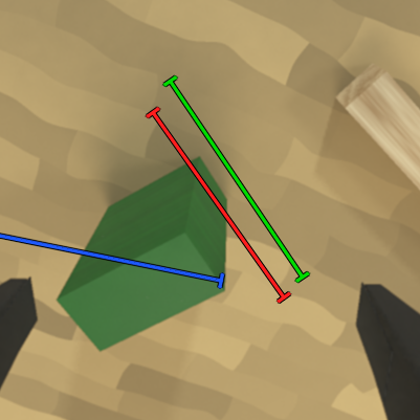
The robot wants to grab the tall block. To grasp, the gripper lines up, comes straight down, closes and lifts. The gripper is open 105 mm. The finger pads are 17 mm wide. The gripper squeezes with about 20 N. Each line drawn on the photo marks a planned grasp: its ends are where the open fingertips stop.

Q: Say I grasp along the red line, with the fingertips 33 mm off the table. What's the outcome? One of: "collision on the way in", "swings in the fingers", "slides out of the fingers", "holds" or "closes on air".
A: holds
